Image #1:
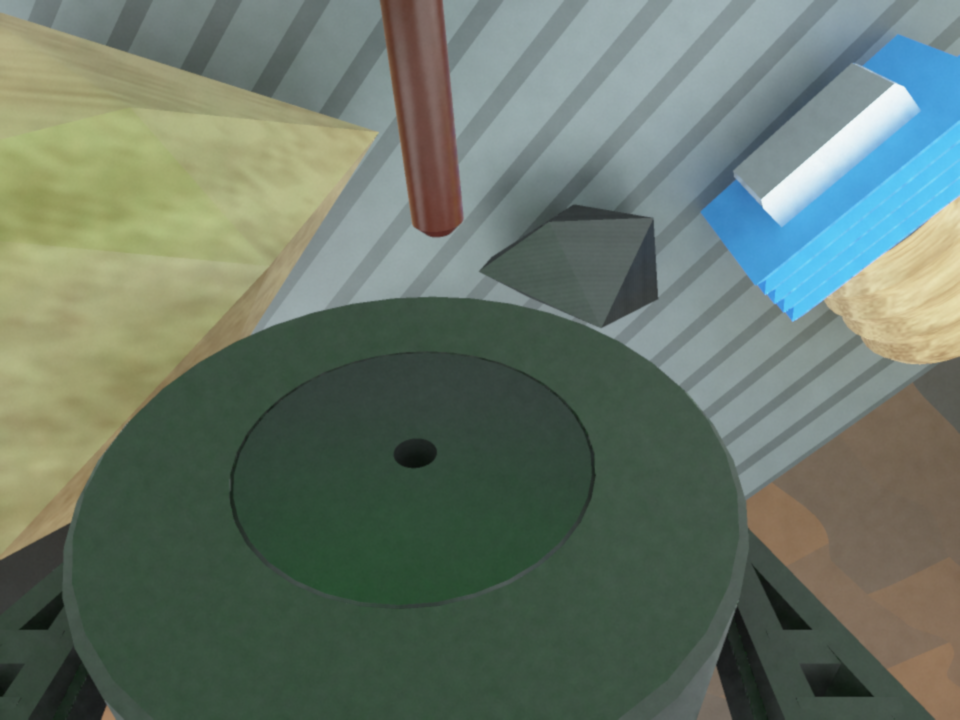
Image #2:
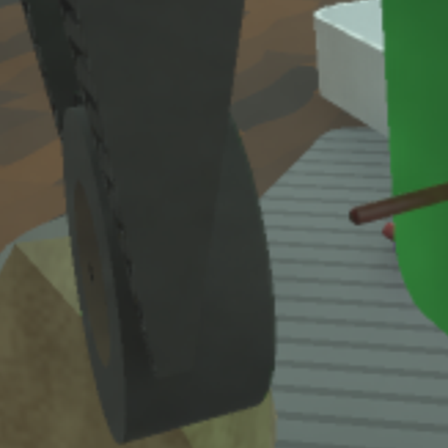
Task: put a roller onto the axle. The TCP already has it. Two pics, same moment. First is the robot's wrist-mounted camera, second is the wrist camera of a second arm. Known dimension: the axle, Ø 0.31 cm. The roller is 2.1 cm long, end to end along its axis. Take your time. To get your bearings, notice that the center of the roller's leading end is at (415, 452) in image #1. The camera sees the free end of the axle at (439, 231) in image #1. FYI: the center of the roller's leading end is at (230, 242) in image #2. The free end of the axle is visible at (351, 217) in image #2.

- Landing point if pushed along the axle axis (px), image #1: (375, 232)
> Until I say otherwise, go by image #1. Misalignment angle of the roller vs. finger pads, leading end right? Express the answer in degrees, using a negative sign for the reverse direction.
0
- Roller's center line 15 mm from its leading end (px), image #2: (131, 264)
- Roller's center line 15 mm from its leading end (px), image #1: (424, 575)
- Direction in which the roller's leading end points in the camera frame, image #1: [0.00, -0.82, -0.58]
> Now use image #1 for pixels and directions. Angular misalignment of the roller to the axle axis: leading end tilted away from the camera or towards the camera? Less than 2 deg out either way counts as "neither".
neither
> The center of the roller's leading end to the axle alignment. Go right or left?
Right
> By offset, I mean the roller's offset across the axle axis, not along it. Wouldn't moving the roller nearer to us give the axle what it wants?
Yes
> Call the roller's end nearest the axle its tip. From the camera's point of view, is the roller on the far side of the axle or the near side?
The far side
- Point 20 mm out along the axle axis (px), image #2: (230, 249)
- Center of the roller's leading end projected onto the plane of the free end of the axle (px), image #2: (341, 212)
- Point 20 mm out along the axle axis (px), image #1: (467, 465)
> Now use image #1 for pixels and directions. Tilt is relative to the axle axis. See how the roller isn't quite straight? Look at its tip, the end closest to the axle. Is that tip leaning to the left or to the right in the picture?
Right
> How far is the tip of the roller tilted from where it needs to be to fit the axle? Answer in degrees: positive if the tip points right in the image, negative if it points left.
+4°
